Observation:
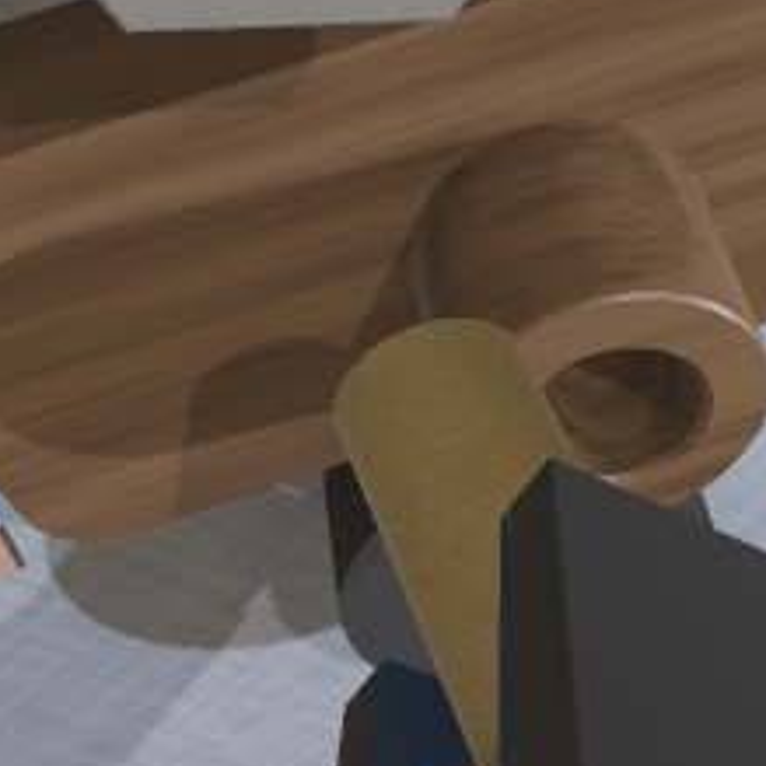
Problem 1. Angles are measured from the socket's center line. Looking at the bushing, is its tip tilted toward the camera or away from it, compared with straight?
toward
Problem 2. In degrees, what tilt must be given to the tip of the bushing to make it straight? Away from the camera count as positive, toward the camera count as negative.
+5°
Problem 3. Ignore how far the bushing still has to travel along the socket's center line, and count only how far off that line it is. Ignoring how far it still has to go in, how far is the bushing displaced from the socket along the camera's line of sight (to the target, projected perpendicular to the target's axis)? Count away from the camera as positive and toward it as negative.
-12.5 mm
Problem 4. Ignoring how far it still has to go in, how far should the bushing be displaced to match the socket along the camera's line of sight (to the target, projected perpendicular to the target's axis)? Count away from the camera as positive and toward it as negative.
+12.5 mm
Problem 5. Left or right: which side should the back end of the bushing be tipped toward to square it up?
Left
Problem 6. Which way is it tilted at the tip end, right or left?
left
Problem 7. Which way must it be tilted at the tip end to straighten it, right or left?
right
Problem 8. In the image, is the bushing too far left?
Yes
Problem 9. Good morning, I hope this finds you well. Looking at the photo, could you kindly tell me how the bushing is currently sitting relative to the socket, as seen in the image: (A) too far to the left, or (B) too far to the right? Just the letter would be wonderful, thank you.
A
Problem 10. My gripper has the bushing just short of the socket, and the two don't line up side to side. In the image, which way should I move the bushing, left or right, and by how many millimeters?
Right, 13.4 mm
